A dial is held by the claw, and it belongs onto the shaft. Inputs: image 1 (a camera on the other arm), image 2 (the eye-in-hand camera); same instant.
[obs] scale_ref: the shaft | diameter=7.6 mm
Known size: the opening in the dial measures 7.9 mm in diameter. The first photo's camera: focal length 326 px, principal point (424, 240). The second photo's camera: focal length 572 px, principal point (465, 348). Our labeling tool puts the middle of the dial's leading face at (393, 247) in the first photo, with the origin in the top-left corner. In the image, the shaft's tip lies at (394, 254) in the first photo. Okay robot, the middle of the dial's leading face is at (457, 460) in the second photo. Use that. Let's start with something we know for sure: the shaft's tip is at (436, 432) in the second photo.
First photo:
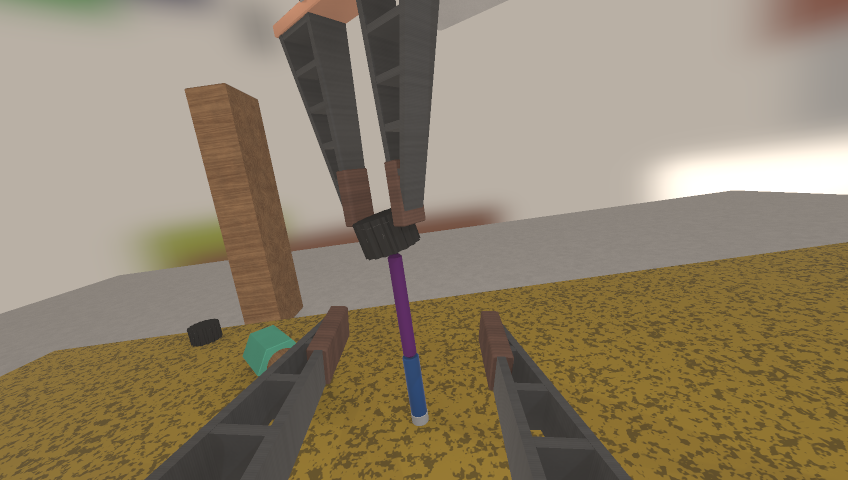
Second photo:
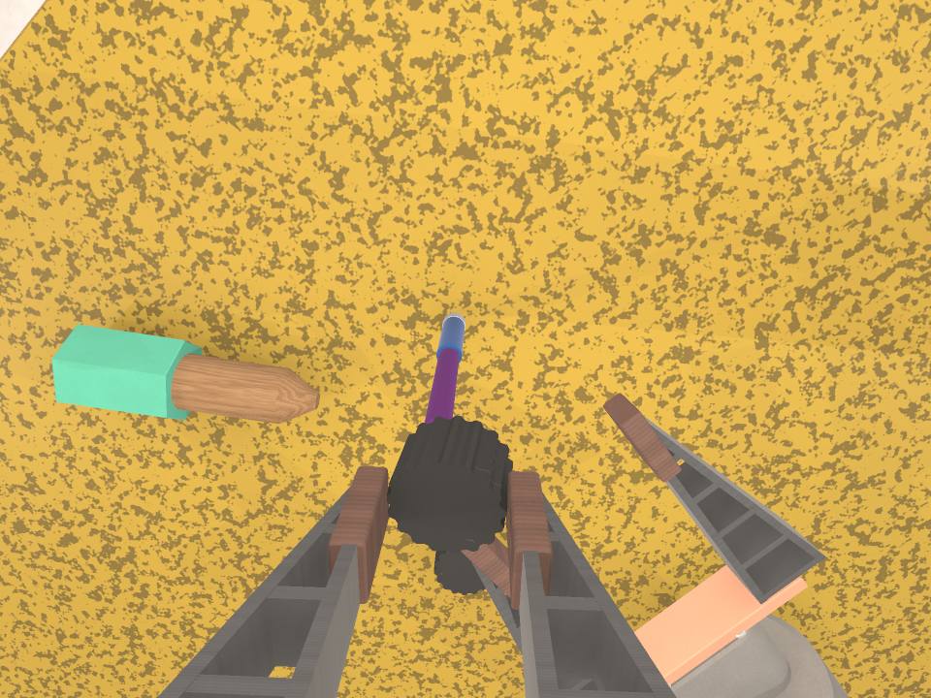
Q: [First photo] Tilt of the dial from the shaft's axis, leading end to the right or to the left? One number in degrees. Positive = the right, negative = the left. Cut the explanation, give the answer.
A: +12.1
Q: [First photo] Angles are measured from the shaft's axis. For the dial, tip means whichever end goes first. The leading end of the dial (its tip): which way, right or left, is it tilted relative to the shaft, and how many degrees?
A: Right, 12.1°
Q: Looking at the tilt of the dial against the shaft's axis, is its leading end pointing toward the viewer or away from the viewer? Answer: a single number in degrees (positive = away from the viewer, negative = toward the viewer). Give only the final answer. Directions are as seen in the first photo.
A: +0.9
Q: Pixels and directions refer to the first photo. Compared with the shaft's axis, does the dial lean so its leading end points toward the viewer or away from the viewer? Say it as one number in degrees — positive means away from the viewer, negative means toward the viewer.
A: +0.9
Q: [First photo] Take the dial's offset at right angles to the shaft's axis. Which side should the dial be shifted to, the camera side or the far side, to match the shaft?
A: The far side, 7.9 mm.
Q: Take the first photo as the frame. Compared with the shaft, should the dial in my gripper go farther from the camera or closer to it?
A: It should go farther from the camera.
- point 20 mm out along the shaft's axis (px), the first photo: (388, 216)
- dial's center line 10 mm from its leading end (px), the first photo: (386, 229)
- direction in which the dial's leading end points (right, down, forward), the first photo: [0.34, 0.92, 0.22]
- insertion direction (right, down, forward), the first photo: [0.14, 0.97, 0.19]
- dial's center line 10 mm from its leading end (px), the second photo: (450, 487)
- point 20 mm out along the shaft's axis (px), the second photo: (430, 473)
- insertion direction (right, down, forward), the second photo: [0.03, -0.33, 0.94]
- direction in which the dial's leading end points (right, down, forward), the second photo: [0.16, -0.48, 0.86]
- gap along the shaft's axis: 5.1 mm
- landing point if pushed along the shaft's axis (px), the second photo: (458, 451)
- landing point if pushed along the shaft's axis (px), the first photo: (394, 257)
